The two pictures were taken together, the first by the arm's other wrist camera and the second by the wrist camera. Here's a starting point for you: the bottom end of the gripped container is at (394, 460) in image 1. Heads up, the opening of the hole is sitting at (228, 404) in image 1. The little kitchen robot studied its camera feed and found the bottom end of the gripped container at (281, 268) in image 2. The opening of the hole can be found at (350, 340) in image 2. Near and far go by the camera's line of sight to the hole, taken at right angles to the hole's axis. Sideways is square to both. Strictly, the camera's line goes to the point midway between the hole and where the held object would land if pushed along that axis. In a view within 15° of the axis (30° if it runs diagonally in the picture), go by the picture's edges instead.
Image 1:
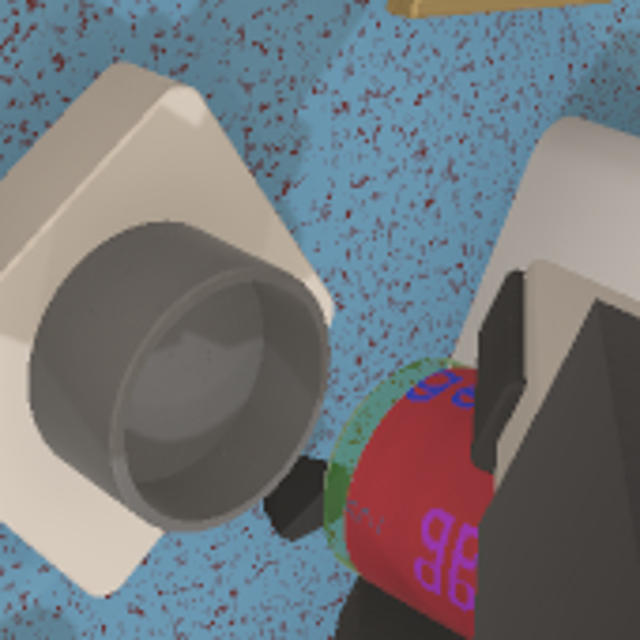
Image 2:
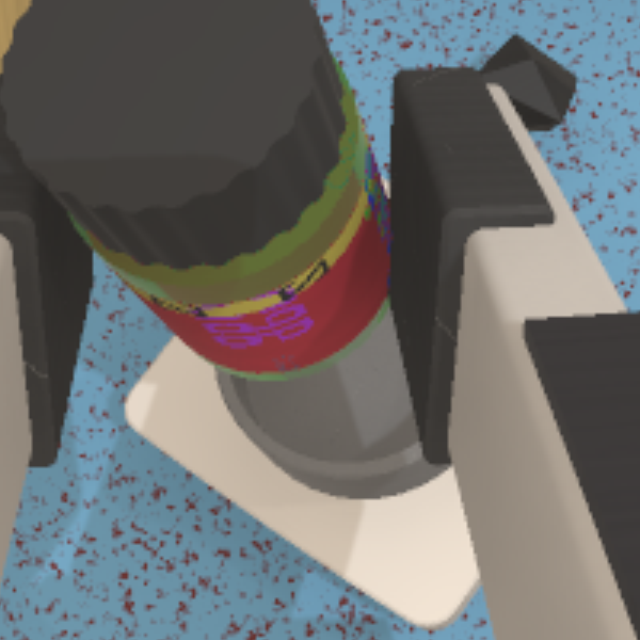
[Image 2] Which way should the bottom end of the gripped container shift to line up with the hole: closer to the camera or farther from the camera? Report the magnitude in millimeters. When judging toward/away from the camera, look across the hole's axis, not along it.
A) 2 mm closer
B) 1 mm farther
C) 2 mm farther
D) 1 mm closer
A
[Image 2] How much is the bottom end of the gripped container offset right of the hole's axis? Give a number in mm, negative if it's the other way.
-3
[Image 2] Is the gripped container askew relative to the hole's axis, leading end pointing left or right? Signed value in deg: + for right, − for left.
+1
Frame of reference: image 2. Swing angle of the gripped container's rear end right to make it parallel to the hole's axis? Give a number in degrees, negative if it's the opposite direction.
+1
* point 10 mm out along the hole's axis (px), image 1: (284, 437)
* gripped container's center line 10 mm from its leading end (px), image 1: (463, 495)
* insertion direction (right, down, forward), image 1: [-0.79, -0.28, 0.55]
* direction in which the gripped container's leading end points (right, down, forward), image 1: [-0.79, -0.26, 0.56]
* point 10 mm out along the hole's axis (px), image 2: (339, 316)
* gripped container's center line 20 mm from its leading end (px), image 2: (238, 196)
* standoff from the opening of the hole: 26 mm
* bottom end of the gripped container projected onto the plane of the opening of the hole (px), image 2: (319, 337)
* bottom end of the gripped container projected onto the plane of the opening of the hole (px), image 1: (240, 373)
